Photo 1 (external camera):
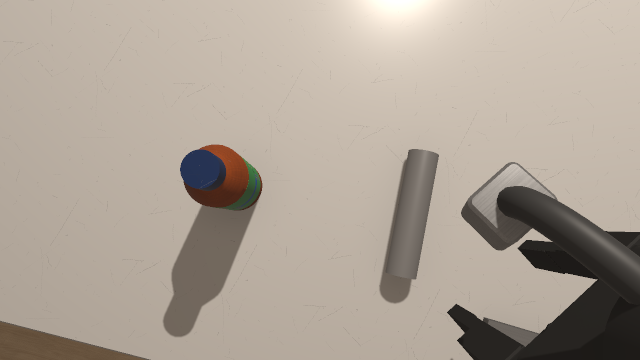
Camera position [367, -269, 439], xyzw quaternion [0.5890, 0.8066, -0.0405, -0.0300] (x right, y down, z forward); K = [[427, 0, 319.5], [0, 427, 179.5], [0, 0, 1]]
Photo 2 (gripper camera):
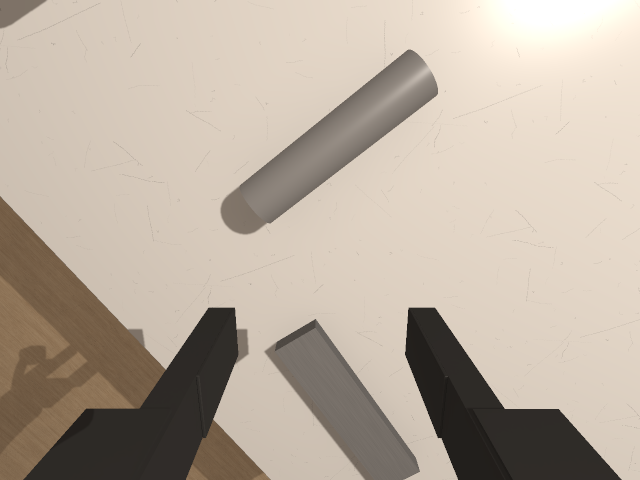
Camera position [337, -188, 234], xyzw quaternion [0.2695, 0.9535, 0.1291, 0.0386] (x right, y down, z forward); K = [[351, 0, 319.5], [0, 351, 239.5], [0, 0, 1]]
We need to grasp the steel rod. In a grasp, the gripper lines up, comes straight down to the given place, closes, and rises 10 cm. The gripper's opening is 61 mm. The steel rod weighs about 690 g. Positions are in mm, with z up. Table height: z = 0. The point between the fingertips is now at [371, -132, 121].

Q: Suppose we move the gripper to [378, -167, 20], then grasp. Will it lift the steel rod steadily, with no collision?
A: No

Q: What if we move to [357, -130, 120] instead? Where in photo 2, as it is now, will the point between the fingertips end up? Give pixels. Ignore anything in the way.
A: [361, 316]
